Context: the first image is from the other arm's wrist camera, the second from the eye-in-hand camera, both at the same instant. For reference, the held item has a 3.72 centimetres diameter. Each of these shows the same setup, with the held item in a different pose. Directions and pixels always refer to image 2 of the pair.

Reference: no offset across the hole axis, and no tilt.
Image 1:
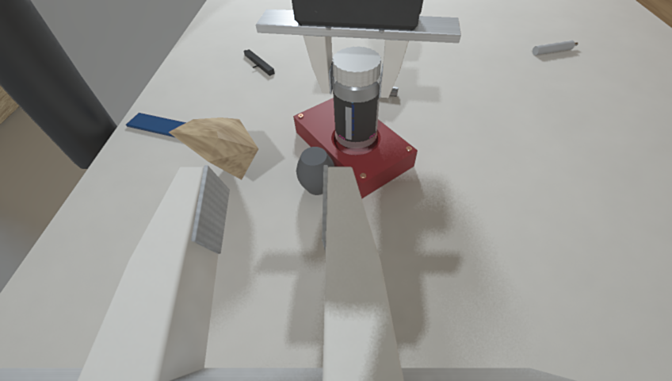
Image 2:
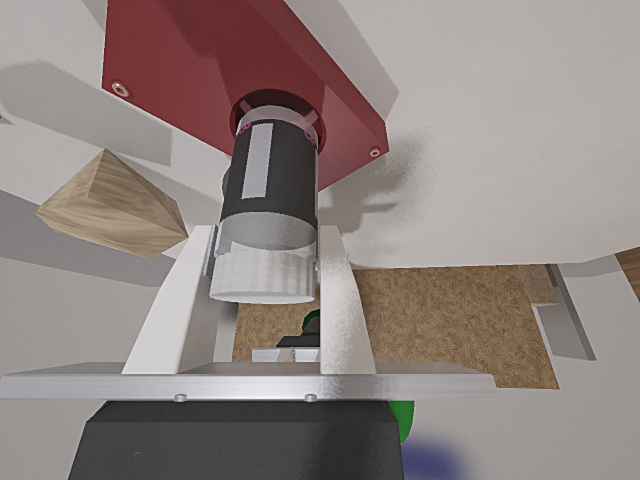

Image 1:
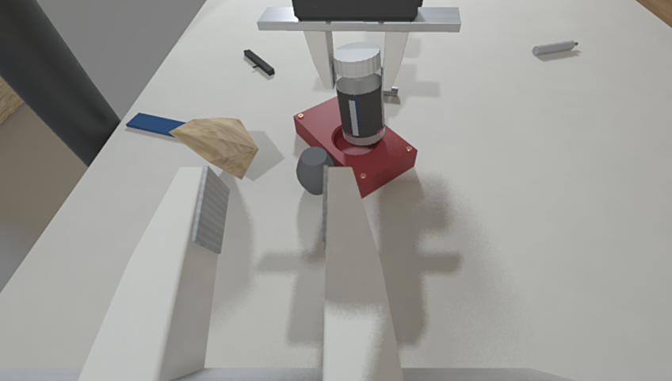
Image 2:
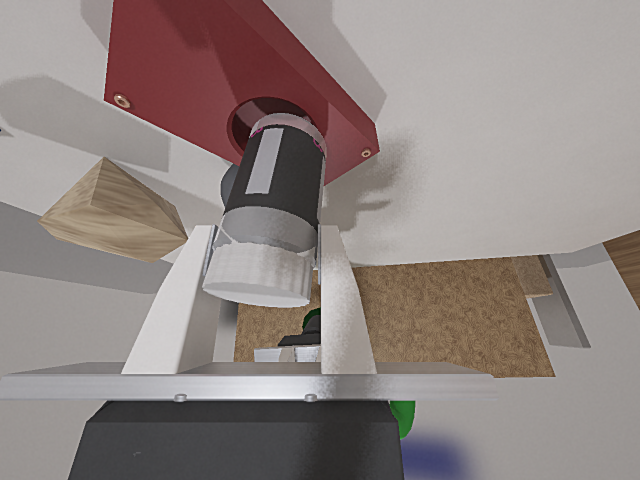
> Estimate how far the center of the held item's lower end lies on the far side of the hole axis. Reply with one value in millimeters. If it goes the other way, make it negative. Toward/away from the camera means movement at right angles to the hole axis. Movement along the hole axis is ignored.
-1
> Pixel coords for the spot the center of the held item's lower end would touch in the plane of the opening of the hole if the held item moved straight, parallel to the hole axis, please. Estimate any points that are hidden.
(289, 139)
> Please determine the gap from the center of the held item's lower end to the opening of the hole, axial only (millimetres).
5
